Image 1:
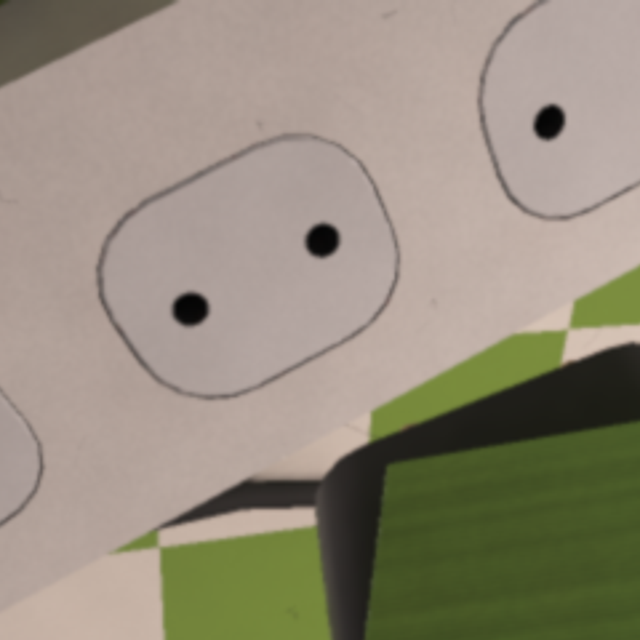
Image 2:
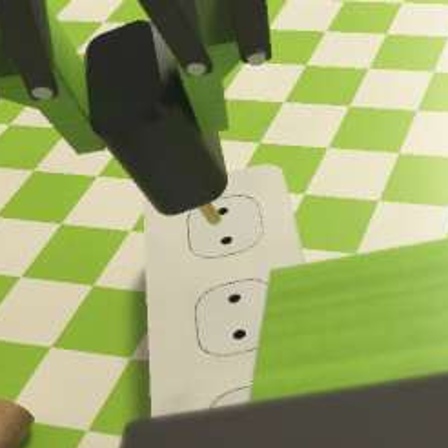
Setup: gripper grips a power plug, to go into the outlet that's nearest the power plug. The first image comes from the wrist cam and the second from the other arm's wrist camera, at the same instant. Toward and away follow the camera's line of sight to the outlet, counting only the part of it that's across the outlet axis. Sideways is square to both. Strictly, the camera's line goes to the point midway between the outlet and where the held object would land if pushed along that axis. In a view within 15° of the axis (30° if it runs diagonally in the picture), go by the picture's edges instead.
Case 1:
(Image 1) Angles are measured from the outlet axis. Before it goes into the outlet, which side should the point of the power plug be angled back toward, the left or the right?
It should be angled back toward the left.
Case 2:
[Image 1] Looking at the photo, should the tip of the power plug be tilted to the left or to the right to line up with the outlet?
To the left.
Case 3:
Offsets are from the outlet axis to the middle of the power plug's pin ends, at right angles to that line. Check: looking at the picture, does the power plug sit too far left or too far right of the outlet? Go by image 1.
Too far right
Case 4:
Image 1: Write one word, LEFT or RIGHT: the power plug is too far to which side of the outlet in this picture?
RIGHT
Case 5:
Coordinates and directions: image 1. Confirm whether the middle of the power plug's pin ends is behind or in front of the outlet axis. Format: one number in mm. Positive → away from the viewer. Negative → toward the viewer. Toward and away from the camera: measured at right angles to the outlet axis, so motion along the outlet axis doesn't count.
6
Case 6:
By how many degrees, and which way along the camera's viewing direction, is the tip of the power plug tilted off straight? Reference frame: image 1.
11° away from the camera
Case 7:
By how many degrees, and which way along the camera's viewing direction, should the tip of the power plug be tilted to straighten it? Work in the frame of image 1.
11° toward the camera
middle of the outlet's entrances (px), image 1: (257, 274)
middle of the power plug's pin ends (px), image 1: (492, 406)
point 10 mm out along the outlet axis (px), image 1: (281, 312)
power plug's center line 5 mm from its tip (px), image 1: (500, 429)
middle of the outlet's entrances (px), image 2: (236, 316)
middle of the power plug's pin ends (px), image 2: (211, 199)
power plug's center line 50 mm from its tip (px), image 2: (131, 81)
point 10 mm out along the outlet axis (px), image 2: (228, 296)
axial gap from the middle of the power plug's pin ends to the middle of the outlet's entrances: 40 mm
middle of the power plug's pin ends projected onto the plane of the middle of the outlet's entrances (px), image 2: (243, 287)
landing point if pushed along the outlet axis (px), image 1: (368, 248)
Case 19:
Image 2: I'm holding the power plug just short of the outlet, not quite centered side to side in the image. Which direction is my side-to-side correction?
Leftward.
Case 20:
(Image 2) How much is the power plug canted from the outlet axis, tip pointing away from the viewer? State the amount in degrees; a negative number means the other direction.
10
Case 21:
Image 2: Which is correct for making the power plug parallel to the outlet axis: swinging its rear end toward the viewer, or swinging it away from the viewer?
away
